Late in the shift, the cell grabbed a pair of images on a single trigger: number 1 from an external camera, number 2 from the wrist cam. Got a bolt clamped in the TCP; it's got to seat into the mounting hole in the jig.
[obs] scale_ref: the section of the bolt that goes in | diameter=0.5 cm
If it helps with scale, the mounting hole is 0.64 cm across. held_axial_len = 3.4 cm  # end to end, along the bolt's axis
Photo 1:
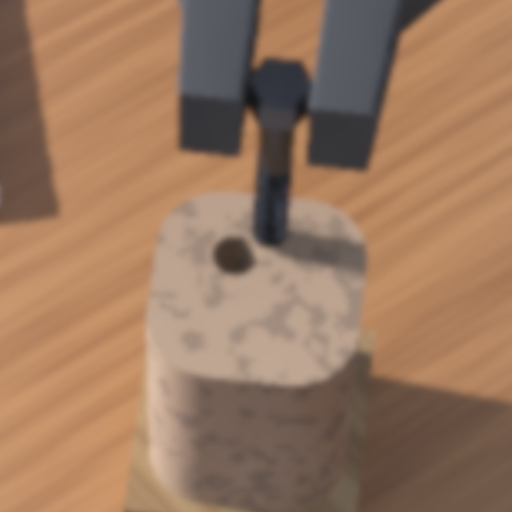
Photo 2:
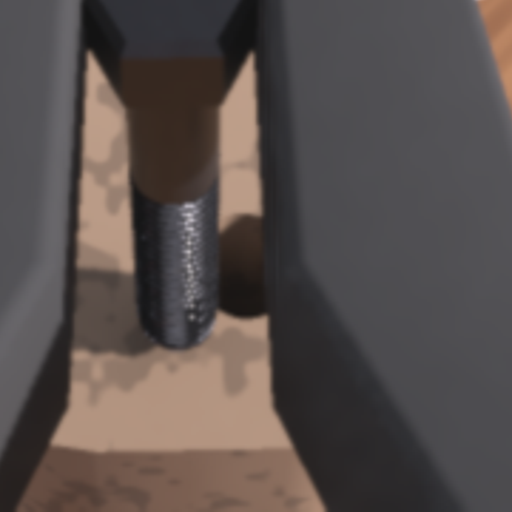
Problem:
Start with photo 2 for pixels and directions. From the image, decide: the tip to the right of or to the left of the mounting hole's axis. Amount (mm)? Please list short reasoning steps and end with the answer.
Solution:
Tip at (177,308), mounting hole at (245,264)
Gap along the axis ≈ 1.3 mm
Pushed straight in, it lands at (177,318)
Its miss has a component of 65.8 px to the left
Scale that way ≈ 16.33 px/mm
Offset = 65.8 / 16.33 = 4.0 mm
Answer: Left, 4.0 mm

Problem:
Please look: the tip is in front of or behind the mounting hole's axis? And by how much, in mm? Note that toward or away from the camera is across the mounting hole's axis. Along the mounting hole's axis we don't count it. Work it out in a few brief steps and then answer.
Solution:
Photo 2: tip at (177,308), mounting hole at (245,264)
Photo 1: tip at (269,234), mounting hole at (235,255)
Let g be the gap along the axis, d the offset away from photo 2's camera, and s the offset to the right in photo 2
s ≈ -4.0 mm
In photo 2 it looks -2.7 mm out along the axis: 0.42 g + 0.91 d + 0.04 s = -2.7
In photo 1 it looks 2.9 mm out along the axis: 0.55 g - 0.83 d + 0.14 s = 2.9
Solving: g = 1.2 mm, d = -3.4 mm
Answer: In front, 3.4 mm

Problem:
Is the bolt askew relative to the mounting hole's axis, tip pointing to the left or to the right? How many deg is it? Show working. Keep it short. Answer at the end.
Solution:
Tip at (177,308)
30 mm back along its center line: (171,19)
If it were straight, that would be at (179,21)
The difference has a component of 7.7 px to the left
At about 21.15 px/mm, that's 7.7 / 21.15 = 0.4 mm
Its upper end leans asin(0.4 / 30) = 1° that way, so its tip points to the right
Answer: Right, 1 degree
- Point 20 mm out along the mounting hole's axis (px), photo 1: (238,168)
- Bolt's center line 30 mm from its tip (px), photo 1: (279,99)
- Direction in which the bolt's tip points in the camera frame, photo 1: [0.00, 0.39, 0.92]
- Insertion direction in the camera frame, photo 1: [0.01, 0.39, 0.92]
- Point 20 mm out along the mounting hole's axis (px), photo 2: (256,89)
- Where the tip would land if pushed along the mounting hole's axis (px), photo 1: (269,239)
